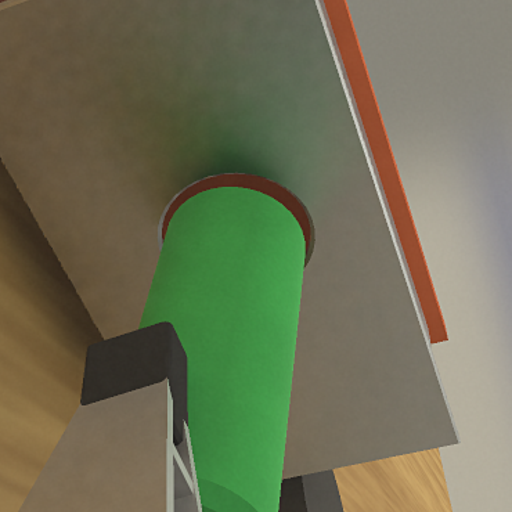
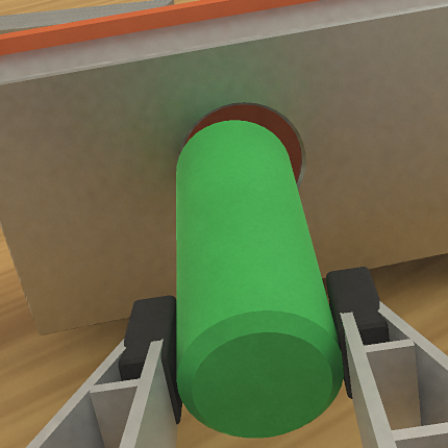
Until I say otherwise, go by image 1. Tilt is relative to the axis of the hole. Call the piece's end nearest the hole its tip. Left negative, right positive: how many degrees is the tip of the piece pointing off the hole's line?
5.2°
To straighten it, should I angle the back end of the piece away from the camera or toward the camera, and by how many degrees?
Away from the camera, 2.0 degrees
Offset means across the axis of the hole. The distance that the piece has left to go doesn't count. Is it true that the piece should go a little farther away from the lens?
Yes
